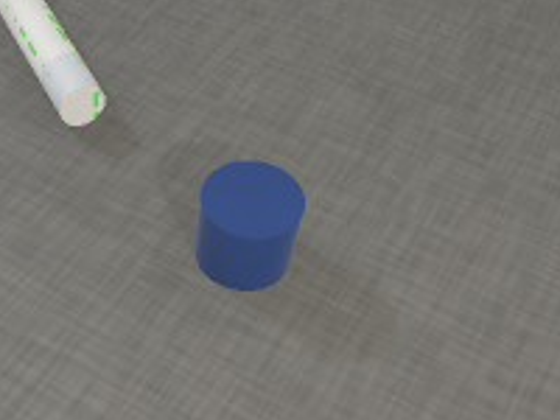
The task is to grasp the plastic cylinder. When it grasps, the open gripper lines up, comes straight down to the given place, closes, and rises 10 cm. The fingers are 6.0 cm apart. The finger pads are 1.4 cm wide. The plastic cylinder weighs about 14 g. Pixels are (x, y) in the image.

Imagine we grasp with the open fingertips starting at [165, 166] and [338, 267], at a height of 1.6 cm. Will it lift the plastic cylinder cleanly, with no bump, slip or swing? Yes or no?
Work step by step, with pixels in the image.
Way in: clear.
The fingers overlap it by 0.8 cm from their tips.
Width at the pads: 2.8 cm
Once gripped, the pads press on it head-on.
Weight: about 14 g
Center of mass: [247, 226], 0.0 cm horizontally from the middle of where it's gripped
The pads can hold that.
Answer: Yes
